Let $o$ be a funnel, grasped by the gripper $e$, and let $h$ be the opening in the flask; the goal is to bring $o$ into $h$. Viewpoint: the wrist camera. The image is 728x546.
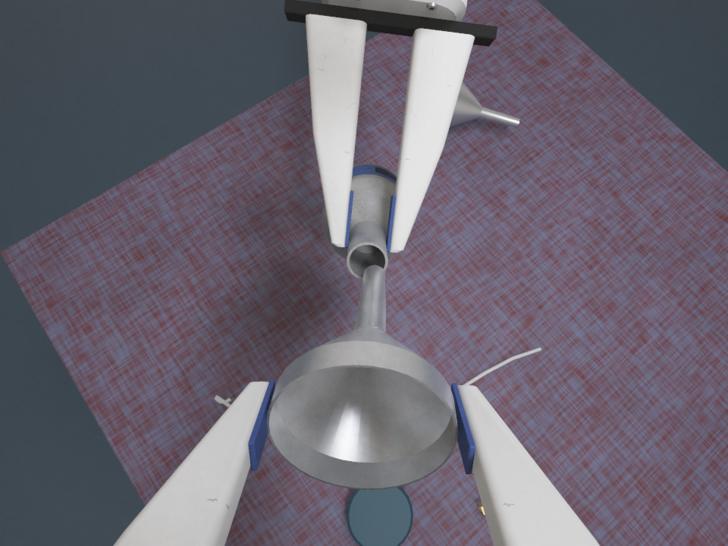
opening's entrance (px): [367, 261]
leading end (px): [374, 274]
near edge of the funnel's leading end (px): [374, 265]
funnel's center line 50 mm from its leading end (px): [368, 342]
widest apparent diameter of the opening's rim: 36 px
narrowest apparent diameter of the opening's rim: 33 px
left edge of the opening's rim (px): [349, 262]
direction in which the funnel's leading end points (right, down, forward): [0.06, -0.54, 0.84]
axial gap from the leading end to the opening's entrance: 1 mm
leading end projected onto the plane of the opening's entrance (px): [374, 273]

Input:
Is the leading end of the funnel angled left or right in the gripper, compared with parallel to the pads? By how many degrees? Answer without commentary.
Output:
right, 3°

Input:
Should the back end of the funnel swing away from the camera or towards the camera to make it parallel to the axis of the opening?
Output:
towards

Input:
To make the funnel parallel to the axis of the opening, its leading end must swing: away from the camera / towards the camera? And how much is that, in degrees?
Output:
away, 8°

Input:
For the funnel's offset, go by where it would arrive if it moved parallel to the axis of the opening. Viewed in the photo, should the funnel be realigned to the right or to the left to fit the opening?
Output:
Left

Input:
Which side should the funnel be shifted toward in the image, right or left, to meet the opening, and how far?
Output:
Left, 3 mm

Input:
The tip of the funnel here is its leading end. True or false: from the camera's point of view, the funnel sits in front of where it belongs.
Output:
False

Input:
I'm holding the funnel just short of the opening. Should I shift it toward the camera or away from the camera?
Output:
I should shift it toward the camera.

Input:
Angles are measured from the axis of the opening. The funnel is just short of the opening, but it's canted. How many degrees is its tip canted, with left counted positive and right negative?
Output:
-4°

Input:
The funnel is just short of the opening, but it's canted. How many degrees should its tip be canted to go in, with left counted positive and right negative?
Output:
+4°
